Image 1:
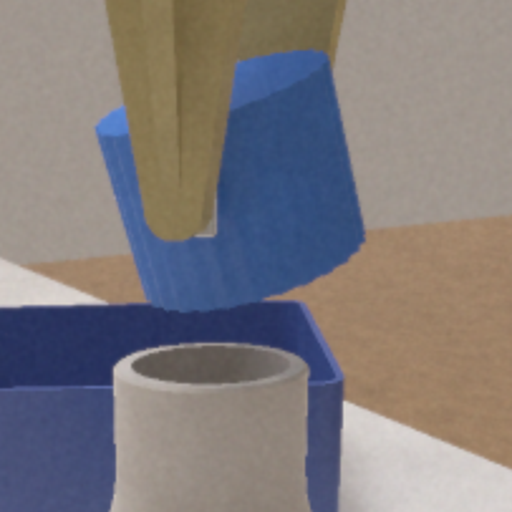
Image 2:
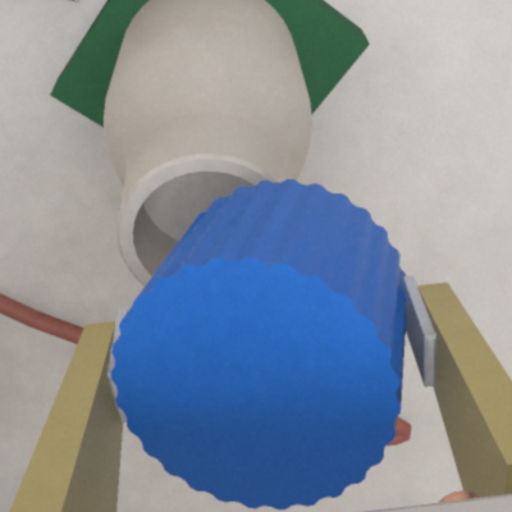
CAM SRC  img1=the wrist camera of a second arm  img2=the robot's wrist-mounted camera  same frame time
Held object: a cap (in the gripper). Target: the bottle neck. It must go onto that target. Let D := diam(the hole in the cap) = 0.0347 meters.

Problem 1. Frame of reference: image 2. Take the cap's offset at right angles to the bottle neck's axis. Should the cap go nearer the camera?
Yes
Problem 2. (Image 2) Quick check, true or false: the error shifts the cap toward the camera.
False
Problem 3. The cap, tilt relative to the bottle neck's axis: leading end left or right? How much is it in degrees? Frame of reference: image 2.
14 deg right
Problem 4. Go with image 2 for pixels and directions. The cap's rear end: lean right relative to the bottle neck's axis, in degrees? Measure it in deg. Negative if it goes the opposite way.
-14
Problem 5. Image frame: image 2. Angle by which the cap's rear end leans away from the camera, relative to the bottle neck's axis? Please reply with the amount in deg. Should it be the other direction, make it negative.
-10
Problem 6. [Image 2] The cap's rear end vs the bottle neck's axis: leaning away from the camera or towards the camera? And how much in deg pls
10 deg towards
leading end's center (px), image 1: (252, 263)
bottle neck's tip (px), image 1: (210, 364)
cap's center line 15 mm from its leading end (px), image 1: (232, 182)
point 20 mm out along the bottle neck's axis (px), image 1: (210, 247)
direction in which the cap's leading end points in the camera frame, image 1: [0.31, 0.84, 0.45]
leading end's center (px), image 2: (288, 290)
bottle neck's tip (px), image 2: (208, 237)
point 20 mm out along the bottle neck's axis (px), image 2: (207, 303)
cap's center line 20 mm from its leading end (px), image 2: (266, 350)
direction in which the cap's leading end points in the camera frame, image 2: [0.18, -0.38, 0.91]
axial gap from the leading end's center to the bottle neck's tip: 15.4 mm
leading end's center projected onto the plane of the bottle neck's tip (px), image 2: (282, 241)
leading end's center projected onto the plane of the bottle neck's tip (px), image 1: (251, 348)
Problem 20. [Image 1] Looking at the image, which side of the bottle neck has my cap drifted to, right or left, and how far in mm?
Right, 7.3 mm
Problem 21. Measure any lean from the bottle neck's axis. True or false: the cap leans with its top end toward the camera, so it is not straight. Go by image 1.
True
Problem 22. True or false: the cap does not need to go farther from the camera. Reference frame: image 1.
True
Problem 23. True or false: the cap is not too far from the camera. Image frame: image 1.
False
